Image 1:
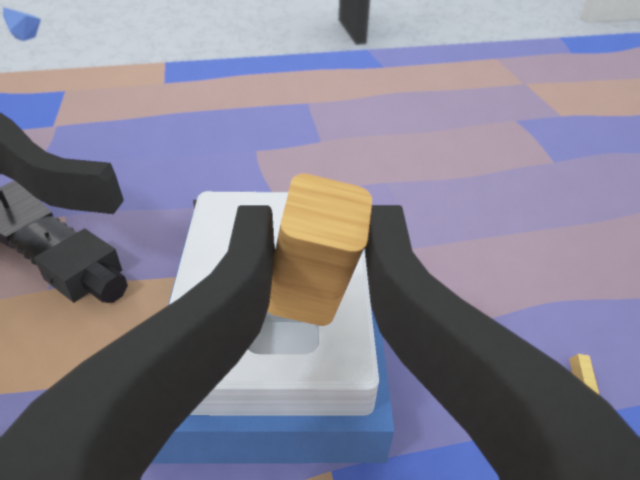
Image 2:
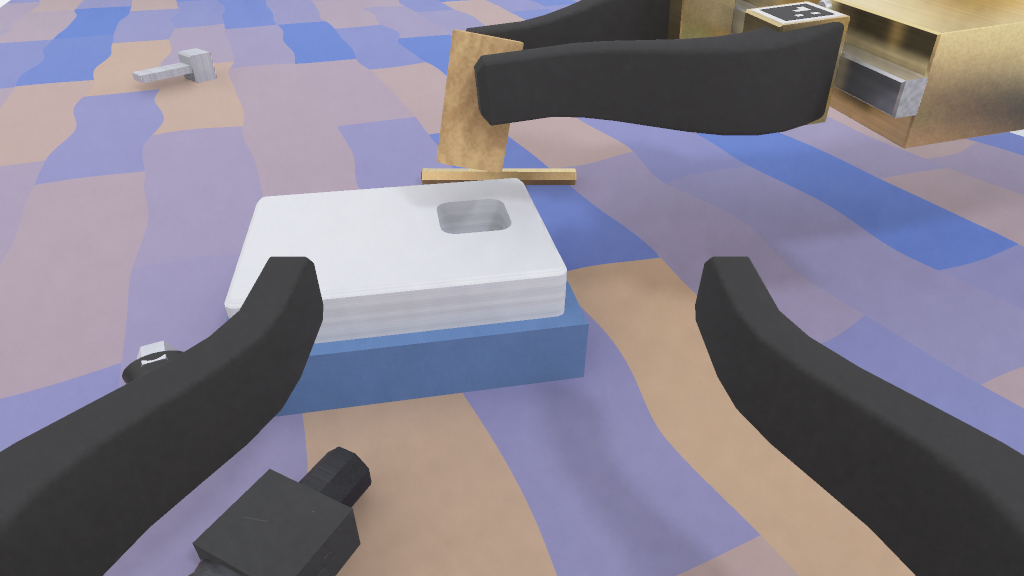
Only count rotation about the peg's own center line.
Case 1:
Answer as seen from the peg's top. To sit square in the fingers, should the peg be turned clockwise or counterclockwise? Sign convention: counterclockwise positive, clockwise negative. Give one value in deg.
9

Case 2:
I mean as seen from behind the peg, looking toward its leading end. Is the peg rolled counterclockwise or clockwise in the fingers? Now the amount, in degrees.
Clockwise, 9°

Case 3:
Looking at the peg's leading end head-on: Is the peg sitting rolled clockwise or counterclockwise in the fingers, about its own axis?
Counterclockwise

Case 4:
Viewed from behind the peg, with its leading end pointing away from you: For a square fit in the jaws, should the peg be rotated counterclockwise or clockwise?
Counterclockwise
